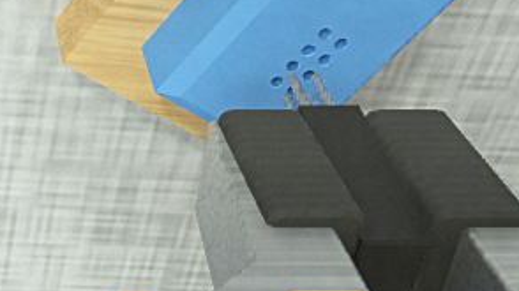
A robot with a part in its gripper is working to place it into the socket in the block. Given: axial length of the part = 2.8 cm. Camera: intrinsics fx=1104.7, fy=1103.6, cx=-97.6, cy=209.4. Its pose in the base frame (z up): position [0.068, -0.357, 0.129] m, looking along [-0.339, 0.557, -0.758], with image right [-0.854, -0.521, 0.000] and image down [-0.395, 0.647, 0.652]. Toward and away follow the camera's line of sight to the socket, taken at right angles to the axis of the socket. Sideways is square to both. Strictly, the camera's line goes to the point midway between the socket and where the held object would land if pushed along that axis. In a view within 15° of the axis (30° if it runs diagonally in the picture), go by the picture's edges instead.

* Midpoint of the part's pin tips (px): x=295, y=106
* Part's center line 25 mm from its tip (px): x=368, y=263
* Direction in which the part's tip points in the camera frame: [0.00, -0.65, 0.76]
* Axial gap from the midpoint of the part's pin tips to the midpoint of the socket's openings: 8.3 mm
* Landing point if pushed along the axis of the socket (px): x=276, y=64
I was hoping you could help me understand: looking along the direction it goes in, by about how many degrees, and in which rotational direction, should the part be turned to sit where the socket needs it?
31° clockwise
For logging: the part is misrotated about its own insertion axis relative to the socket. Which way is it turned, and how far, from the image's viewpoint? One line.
counterclockwise 31 degrees
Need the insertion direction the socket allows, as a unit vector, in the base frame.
[0.00, 0.00, -1.00]
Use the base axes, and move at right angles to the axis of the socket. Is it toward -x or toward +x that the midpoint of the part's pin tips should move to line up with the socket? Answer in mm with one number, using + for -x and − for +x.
+3.1
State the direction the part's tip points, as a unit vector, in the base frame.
[0.00, 0.00, -1.00]
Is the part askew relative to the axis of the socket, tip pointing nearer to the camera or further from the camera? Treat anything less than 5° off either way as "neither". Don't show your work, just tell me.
neither
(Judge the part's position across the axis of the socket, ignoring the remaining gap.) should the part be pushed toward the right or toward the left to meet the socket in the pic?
toward the right
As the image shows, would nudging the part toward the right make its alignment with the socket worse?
No
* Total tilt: 0°
